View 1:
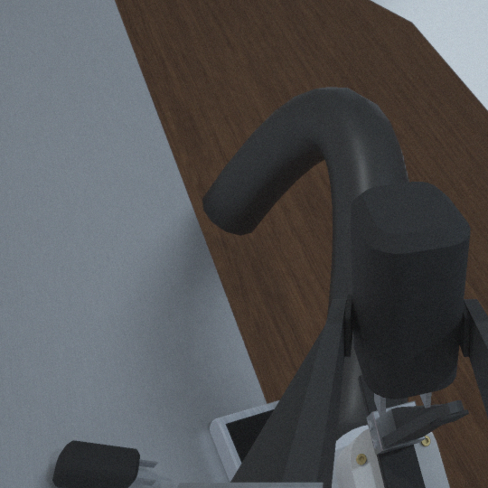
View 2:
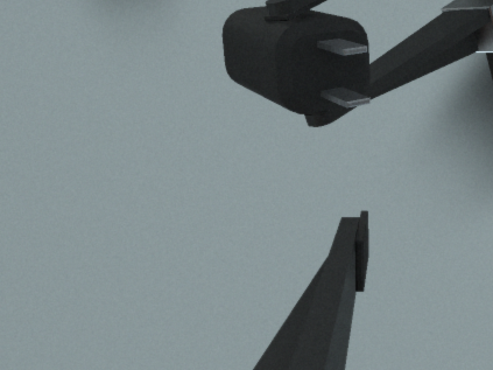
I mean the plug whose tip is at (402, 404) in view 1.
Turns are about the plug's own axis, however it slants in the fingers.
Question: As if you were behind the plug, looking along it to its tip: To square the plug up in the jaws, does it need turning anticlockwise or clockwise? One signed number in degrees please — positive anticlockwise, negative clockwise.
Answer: -15

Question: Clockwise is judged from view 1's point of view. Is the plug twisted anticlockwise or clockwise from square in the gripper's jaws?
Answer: Anticlockwise

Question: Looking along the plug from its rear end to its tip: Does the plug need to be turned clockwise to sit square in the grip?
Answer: Yes

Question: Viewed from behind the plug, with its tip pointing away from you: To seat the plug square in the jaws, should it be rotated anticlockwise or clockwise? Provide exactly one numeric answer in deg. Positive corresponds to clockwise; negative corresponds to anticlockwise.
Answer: 15
